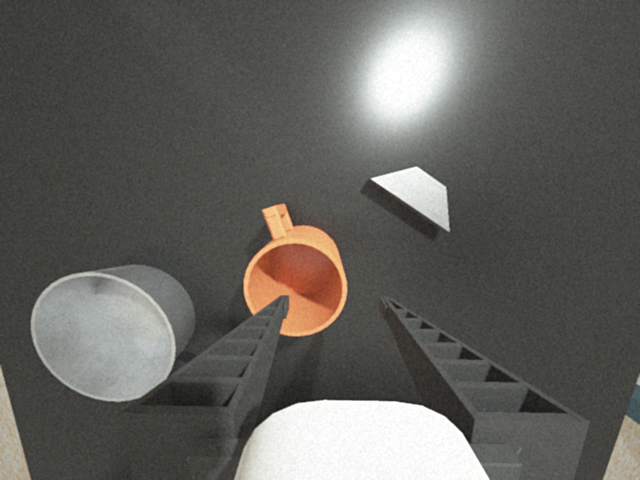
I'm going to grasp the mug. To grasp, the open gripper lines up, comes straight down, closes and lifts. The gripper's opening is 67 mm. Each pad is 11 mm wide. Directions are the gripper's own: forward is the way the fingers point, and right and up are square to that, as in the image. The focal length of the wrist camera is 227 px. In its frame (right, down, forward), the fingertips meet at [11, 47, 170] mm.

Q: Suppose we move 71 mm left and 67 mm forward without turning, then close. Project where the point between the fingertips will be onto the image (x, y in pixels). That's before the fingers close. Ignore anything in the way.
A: [262, 271]

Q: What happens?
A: It's held firmly, and lifts cleanly.
